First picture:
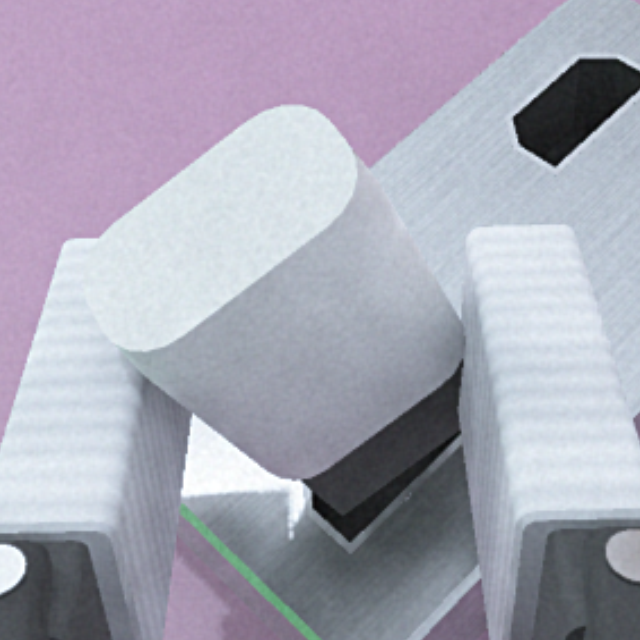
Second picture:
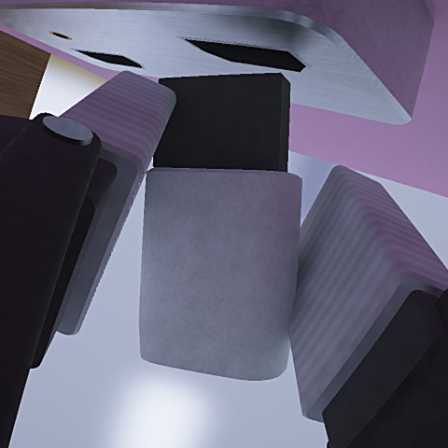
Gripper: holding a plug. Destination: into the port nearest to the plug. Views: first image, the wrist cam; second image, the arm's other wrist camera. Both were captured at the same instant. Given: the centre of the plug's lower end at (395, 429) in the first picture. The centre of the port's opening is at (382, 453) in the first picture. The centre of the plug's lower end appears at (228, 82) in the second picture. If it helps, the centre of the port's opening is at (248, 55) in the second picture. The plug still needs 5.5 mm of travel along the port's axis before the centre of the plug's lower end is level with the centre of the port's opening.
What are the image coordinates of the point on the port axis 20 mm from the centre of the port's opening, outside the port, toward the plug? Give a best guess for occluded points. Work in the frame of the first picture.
(367, 368)
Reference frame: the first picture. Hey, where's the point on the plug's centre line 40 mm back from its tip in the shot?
(252, 266)
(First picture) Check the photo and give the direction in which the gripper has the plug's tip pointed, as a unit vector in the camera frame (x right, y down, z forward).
[0.36, 0.40, 0.84]
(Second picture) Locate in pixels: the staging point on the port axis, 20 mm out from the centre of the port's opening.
(212, 167)
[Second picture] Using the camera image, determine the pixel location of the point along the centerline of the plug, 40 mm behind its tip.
(215, 320)
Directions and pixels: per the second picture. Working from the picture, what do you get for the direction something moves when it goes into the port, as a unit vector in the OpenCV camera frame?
[0.31, -0.95, 0.00]
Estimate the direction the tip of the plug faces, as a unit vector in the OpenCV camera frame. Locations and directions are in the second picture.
[0.05, -1.00, 0.07]
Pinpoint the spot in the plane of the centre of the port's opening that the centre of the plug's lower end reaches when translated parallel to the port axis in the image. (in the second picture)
(237, 52)
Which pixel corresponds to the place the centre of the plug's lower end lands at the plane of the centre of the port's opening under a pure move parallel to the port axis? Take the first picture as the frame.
(398, 450)
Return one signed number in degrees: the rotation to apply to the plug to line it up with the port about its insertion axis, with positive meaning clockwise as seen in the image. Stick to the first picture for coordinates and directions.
-15.1
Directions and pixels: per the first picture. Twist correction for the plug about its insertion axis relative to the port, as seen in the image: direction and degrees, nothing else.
counterclockwise 15.1°
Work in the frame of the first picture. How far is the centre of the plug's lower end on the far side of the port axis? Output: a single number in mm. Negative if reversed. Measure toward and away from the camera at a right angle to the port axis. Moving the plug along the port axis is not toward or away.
0.0
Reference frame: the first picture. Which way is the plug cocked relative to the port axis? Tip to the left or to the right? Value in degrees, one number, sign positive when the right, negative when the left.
14.7
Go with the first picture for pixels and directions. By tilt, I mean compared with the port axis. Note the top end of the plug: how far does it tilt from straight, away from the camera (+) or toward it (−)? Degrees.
-4.0°
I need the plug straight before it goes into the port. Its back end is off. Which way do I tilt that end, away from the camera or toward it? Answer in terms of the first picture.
Away from the camera.
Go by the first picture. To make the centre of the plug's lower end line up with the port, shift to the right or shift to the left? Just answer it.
Left
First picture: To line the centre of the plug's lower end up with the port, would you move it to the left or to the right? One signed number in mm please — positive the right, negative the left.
-2.0
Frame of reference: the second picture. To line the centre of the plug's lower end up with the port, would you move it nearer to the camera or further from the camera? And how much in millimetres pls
0.0 mm
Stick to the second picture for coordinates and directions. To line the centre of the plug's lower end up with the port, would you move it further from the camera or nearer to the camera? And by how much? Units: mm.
0.0 mm
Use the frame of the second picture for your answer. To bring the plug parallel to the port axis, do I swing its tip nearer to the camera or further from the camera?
Nearer
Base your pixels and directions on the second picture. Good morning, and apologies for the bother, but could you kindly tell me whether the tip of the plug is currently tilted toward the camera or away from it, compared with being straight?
Away
